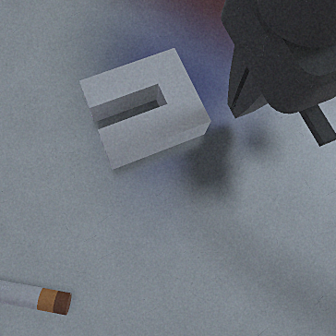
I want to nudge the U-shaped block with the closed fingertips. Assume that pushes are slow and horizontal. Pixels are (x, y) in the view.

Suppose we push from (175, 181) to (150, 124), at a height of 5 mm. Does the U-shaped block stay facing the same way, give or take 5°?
Yes.
